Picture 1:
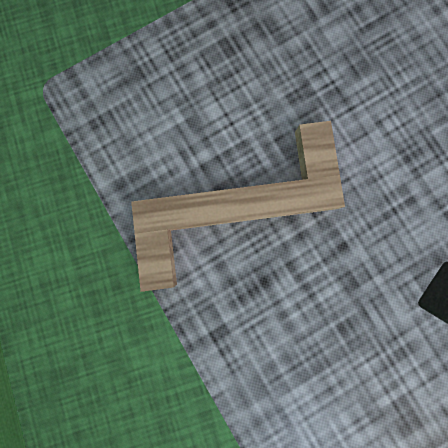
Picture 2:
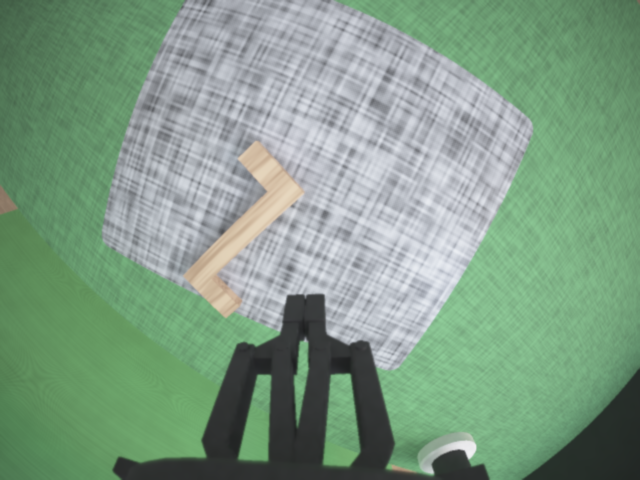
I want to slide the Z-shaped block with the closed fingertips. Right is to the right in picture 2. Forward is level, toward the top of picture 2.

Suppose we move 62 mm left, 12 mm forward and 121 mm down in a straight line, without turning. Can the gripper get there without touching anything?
No.
